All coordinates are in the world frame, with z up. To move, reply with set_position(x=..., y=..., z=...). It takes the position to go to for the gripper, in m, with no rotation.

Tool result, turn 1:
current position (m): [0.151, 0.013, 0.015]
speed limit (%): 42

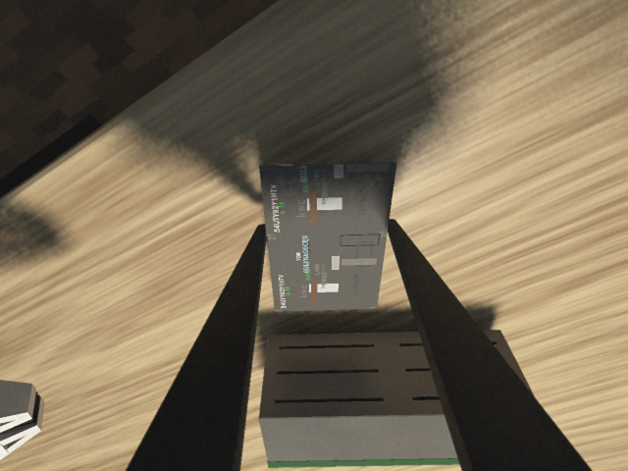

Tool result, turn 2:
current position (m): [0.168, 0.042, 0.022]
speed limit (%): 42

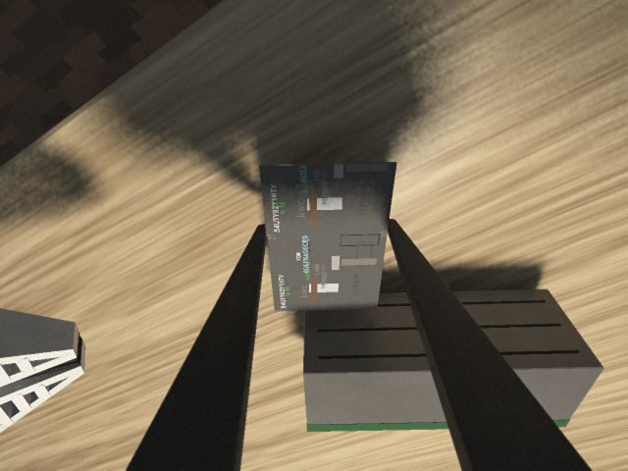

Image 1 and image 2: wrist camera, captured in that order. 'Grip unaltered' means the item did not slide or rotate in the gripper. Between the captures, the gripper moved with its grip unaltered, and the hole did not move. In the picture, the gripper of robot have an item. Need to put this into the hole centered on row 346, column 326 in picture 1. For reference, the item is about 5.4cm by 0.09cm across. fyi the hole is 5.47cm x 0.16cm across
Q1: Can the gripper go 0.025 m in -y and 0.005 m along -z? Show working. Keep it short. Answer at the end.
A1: Now at [0.168, 0.042, 0.022]
Move by [0.000, -0.025, -0.005]
x: 0.168 + 0.000 = 0.168
y: 0.042 - 0.025 = 0.017
z: 0.022 - 0.005 = 0.017
=> set_position(x=0.168, y=0.017, z=0.017)
